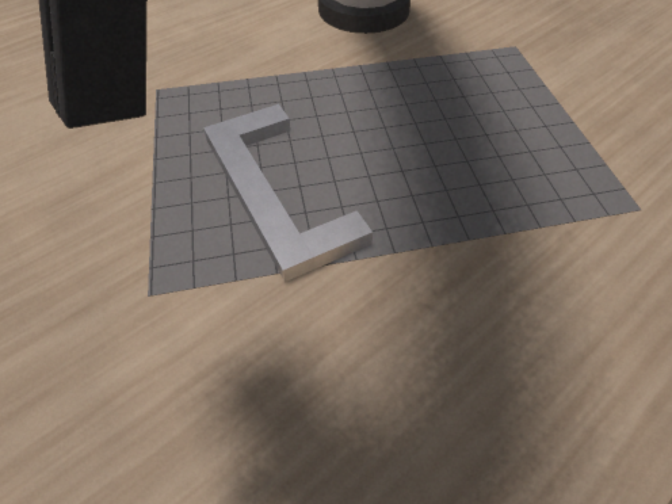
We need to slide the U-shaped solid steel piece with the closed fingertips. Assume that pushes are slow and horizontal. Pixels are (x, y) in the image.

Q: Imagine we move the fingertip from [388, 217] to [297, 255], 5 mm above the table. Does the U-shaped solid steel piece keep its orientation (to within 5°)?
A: No.
